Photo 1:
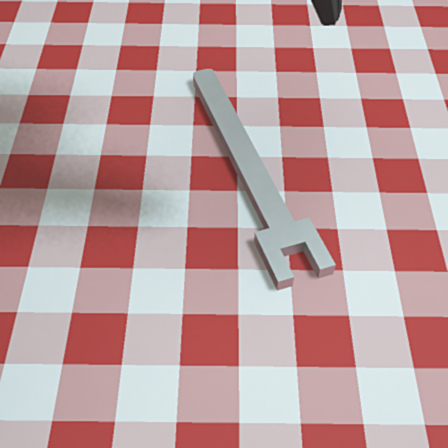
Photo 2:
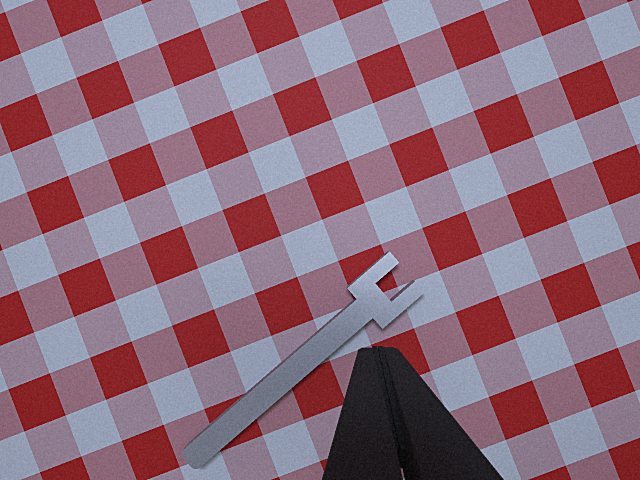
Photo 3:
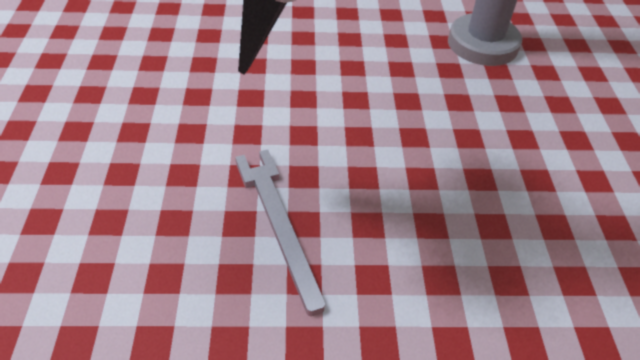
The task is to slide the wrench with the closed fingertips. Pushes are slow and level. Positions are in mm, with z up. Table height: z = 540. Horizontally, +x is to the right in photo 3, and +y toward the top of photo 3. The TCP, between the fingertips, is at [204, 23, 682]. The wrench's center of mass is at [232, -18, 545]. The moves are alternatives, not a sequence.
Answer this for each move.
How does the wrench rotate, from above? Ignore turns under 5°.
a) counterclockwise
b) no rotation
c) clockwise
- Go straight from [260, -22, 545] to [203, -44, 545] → c
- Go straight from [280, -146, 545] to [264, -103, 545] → b
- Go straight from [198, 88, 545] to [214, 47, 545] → b
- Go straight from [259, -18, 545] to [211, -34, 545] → c
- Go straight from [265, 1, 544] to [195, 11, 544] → a
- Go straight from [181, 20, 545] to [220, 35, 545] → c
